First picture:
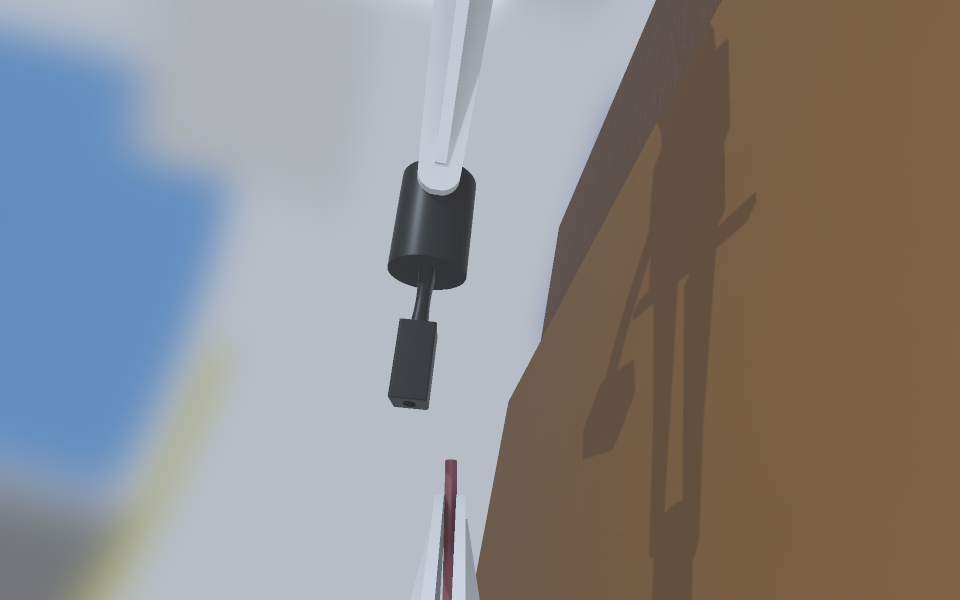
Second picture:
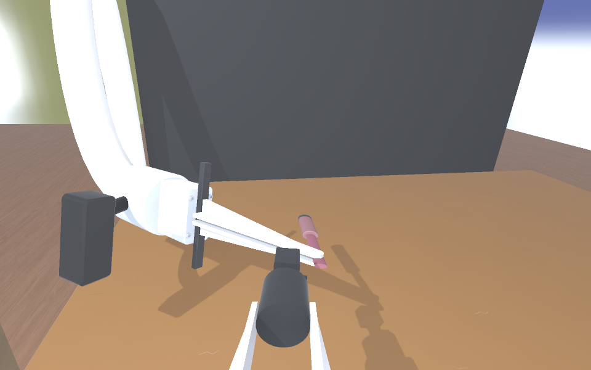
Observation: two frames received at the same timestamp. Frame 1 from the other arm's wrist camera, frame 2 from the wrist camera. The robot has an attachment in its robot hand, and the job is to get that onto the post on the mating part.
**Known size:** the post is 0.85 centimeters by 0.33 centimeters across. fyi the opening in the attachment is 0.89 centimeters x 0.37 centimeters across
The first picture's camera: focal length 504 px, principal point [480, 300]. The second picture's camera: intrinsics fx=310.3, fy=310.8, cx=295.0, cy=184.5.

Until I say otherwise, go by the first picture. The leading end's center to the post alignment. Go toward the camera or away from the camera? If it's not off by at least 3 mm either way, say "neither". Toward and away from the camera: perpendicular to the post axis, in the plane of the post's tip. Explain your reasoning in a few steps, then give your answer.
The first picture: leading end at [409, 404], post at [451, 461]
The second picture: leading end at [287, 254], post at [320, 266]
Let g be the gap along the axis, d the offset away from the first picture's camera, and s the offset to the right in the first picture
s ≈ -11.4 mm
In the first picture it looks 13.3 mm out along the axis: 0.99 g - 0.11 d = 13.3
In the second picture it looks -17.2 mm across the axis (right is positive): 0.93 d - 0.37 s = -17.2
Solving: g = 10.9 mm, d = -23.0 mm
So: away
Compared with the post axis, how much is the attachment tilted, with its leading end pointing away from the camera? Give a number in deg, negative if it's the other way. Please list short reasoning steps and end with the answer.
Leading end at [409, 404]
50 mm back along its center line: [433, 225]
If it were straight, that would be at [417, 229]
The difference has a component of 5.3 px toward the camera
At about 1.9 px/mm, that's 5.3 / 1.9 = 2.8 mm
Its back end leans asin(2.8 / 50) = 3° that way, so its leading end points away from the camera
So: 3
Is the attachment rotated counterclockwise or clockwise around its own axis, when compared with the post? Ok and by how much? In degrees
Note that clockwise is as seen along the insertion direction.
counterclockwise, 3°
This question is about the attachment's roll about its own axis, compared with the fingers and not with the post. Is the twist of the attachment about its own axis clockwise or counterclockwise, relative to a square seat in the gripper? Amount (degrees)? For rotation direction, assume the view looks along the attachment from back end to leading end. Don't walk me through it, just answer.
clockwise, 4°
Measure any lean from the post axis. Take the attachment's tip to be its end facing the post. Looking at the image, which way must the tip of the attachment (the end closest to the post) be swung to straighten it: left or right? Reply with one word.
right
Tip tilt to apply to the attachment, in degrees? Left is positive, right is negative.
-5°
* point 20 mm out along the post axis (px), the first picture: [452, 390]
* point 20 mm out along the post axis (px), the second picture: [325, 280]
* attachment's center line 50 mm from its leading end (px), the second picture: [284, 304]
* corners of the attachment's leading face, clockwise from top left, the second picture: [276, 246], [299, 248], [298, 262], [275, 260]
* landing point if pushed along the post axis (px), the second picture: [286, 248]
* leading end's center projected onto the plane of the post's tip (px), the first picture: [406, 449]
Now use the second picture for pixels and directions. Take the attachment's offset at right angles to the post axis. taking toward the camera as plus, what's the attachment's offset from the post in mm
+17.1 mm
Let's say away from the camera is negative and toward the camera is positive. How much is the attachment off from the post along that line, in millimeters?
+17.1 mm
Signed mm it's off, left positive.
19.1 mm
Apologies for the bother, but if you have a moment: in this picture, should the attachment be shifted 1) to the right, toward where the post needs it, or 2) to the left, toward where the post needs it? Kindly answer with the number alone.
1
